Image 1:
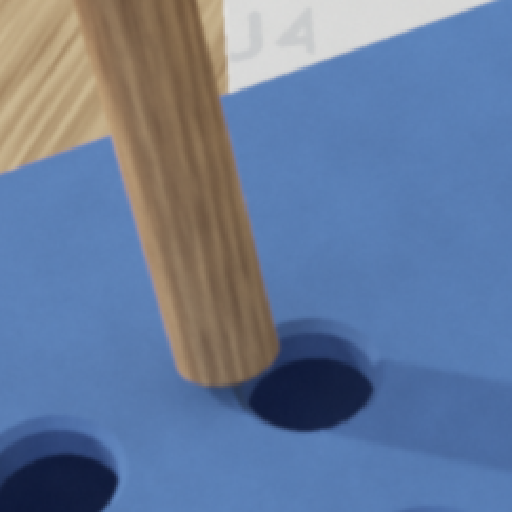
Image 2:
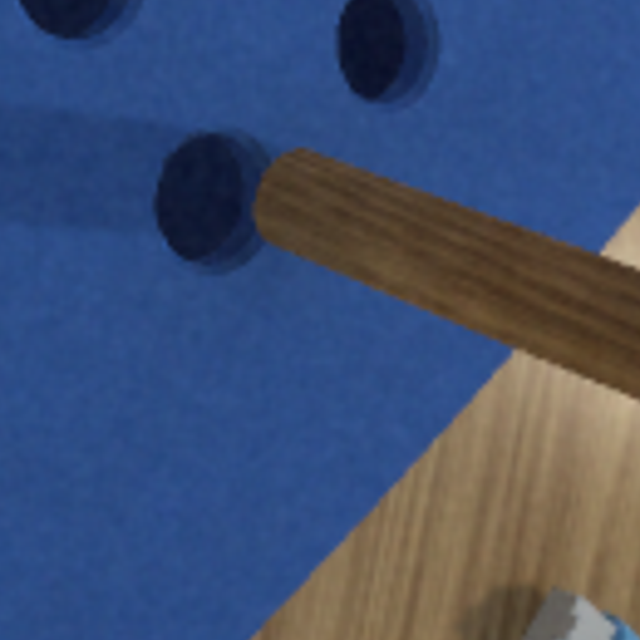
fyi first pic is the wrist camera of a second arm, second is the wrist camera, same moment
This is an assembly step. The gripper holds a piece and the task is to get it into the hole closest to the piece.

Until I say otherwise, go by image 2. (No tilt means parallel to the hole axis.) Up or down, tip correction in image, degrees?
Down 10°

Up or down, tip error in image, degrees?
Up 10°

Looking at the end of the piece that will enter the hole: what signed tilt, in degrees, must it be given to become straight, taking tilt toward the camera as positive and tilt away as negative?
-10°

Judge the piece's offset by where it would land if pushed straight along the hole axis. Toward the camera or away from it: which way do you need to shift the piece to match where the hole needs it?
Toward

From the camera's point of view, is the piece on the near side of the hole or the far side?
The far side.

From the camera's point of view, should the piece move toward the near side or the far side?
Toward the near side.

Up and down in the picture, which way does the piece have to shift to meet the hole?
Down

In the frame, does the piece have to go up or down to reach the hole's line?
It has to go down in the frame.
